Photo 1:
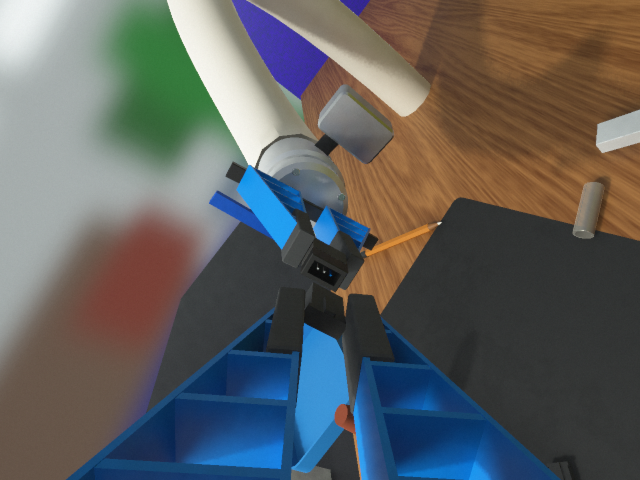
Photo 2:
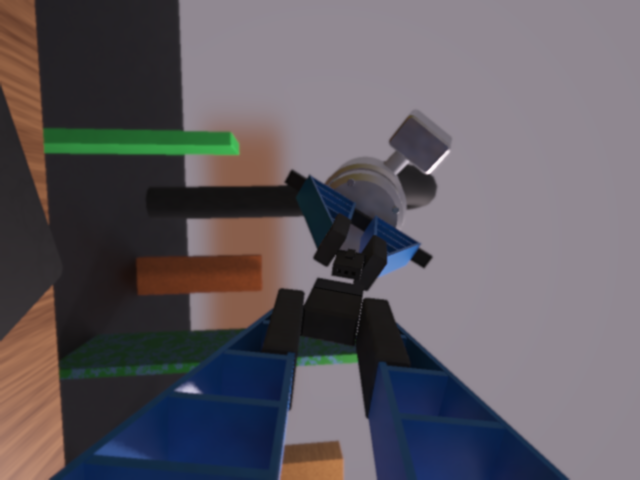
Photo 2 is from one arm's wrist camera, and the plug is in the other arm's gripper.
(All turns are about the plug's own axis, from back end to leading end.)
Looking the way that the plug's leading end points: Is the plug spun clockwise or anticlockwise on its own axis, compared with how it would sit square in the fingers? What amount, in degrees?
23.6° clockwise
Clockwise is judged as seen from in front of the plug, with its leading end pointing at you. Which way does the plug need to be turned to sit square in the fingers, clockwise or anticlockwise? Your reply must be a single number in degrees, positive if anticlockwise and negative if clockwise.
-23.6
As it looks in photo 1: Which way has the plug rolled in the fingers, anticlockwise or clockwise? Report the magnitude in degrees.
23.6° clockwise
